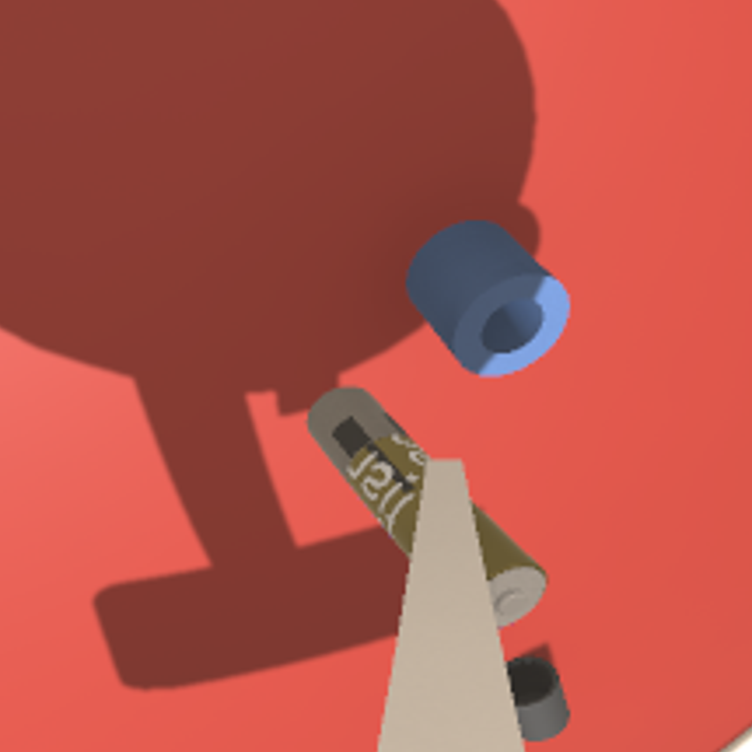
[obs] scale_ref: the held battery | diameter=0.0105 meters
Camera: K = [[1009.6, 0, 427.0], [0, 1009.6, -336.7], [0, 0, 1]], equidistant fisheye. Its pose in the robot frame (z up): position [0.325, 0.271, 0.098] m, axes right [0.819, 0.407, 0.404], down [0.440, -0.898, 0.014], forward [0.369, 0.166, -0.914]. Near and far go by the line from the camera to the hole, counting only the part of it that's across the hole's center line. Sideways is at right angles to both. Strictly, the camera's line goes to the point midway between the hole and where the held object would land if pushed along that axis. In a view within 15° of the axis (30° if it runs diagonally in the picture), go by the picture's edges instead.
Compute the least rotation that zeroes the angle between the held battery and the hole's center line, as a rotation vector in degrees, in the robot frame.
[8, 0, 0]

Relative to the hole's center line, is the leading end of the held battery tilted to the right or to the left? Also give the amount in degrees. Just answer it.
left, 7°

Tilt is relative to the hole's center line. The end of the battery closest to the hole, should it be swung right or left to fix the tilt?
It should be swung right.

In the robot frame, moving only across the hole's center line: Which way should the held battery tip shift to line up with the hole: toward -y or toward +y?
+y

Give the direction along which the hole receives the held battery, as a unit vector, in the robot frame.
[0.00, 0.00, -1.00]

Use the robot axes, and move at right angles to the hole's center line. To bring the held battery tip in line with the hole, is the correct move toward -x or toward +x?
+x

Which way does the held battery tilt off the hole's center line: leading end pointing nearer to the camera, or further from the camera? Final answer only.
further

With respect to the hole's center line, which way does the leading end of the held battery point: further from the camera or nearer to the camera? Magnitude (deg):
further, 5°

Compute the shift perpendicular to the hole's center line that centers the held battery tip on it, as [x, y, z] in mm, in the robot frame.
[28.5, 14.2, 0.0]
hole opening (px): (512, 326)
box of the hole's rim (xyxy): [481, 298, 543, 353]
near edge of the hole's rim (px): (500, 306)
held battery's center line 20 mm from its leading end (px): (405, 490)
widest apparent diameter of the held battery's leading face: 70 px
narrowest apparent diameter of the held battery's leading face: 52 px
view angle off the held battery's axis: 41°
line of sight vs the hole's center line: 47°
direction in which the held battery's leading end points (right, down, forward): [-0.47, 0.11, 0.88]
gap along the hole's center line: 9.3 mm
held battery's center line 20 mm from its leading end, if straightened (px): (395, 506)
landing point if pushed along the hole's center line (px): (319, 376)
